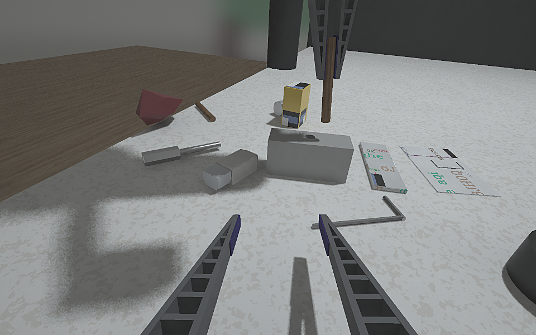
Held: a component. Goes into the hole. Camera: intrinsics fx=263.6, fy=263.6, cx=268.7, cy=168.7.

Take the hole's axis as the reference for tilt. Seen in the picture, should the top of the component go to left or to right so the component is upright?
right

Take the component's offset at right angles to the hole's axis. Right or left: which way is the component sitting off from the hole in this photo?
right

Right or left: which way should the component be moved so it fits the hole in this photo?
left
